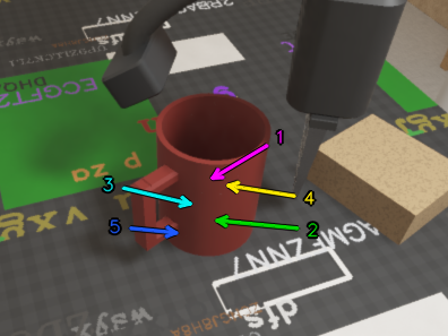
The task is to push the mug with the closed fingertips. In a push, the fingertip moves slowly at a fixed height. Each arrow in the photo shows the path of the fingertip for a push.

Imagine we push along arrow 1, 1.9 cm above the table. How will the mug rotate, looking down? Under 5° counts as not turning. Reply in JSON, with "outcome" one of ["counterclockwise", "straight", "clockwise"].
{"outcome": "counterclockwise"}
